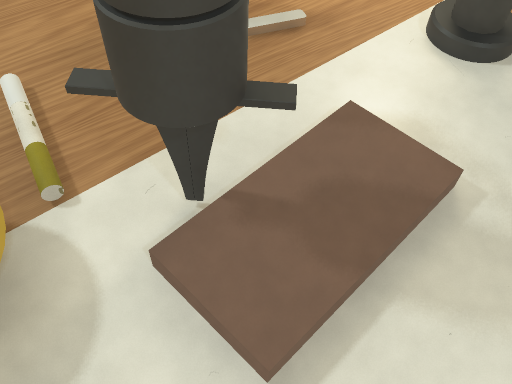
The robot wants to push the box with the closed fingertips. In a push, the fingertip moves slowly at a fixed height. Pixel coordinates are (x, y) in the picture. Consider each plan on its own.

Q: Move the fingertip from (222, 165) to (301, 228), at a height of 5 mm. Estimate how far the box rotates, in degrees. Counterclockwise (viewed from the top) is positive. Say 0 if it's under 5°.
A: 12

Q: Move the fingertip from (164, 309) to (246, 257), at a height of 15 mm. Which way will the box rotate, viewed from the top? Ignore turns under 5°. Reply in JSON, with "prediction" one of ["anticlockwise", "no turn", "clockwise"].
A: {"prediction": "no turn"}

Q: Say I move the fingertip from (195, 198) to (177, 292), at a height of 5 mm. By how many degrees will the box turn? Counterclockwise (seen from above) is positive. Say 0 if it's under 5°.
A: 14

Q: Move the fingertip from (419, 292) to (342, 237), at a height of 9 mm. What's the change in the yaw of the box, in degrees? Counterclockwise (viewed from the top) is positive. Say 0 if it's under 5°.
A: 0

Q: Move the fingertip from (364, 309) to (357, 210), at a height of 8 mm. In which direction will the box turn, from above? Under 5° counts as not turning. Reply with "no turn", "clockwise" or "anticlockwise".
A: anticlockwise

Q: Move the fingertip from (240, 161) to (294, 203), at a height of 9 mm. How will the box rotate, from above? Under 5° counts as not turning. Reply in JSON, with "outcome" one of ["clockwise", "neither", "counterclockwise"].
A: {"outcome": "neither"}

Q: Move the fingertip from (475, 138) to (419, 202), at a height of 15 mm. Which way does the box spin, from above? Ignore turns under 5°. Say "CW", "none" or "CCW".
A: CW

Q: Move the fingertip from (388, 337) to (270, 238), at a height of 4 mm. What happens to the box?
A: It slides, and turns clockwise by about 30° (seen from above).

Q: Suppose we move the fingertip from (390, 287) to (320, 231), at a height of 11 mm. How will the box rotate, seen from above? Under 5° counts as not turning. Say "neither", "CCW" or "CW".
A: CW

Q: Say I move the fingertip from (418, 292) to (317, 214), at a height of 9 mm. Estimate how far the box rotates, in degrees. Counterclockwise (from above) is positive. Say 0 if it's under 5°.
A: 0
